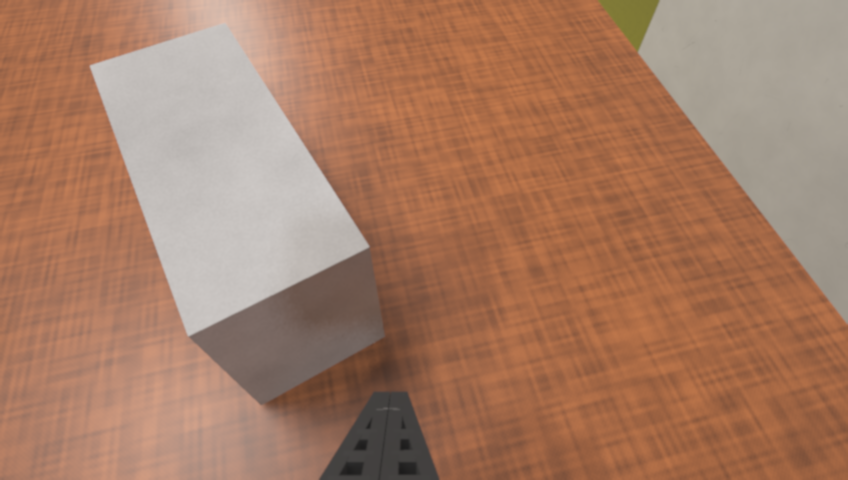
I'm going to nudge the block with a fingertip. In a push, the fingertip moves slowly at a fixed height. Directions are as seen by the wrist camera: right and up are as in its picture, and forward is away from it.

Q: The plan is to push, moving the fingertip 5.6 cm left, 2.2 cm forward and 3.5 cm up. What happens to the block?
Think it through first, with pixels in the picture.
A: The push goes from (390, 402) to (211, 262).
In the picture, it goes mostly left.
The center of mass is at (242, 205). Projected to the push's height, it's at (221, 164).
The push's line passes below the center of mass.
Pushing left, below the center of mass, turns it clockwise.
Answer: It slides, and turns clockwise by about 10° (seen from above).

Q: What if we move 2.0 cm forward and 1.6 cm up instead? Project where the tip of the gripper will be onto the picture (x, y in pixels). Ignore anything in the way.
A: (395, 325)

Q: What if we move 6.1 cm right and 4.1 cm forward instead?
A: (579, 362)

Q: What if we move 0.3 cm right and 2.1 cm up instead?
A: (403, 322)

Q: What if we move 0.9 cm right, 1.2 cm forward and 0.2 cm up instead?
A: (426, 380)
